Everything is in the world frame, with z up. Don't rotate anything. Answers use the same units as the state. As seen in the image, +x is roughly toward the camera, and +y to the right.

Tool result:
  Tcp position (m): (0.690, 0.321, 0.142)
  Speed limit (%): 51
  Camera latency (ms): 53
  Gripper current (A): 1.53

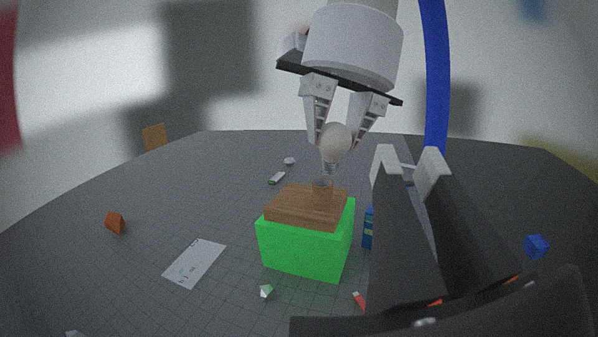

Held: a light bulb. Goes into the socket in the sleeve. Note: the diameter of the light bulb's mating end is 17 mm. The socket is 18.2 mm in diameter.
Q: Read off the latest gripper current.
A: 1.53 A
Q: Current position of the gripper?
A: (0.690, 0.321, 0.142)
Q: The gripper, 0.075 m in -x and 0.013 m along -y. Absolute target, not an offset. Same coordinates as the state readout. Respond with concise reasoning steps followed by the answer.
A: Now at (0.690, 0.321, 0.142)
Move by (-0.075, -0.013, 0.000)
x: 0.690 - 0.075 = 0.615
y: 0.321 - 0.013 = 0.308
z: 0.142 + 0.000 = 0.142
=> (0.615, 0.308, 0.142)
